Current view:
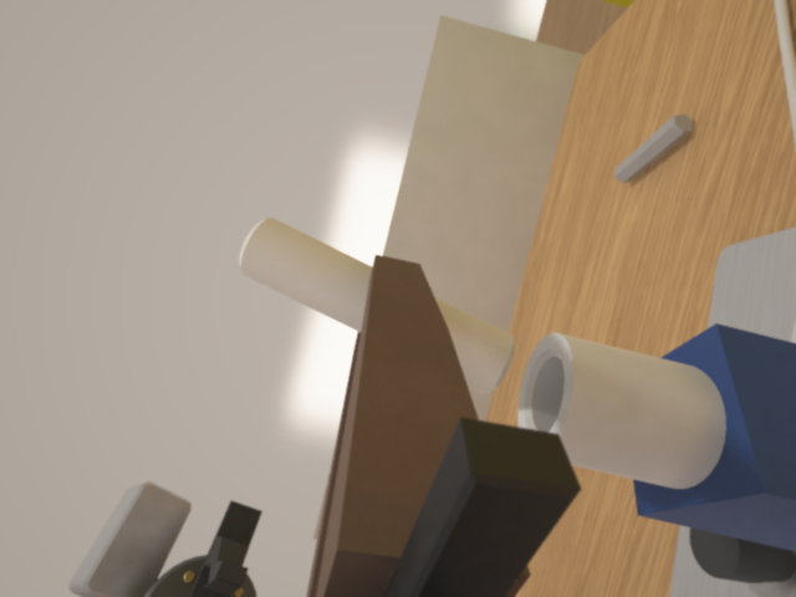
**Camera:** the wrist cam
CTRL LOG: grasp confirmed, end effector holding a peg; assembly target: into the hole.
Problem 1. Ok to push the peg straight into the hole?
Not yet. Tilt the peg's back end 13° down in the image and 4° toward the camera, pivoting on its tip. Move the peg 5.6 mm down in the image and 15.4 mm toward the camera. Then push it straight in.

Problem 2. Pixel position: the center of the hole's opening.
(542, 392)

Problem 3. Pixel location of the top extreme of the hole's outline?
(549, 354)

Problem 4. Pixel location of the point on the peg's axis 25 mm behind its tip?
(441, 336)

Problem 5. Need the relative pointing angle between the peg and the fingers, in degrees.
105°

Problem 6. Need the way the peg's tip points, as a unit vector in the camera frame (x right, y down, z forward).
[0.90, 0.44, -0.04]

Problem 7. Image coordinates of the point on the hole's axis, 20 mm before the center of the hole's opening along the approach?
(484, 378)

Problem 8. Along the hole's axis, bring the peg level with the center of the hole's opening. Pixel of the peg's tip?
(528, 372)
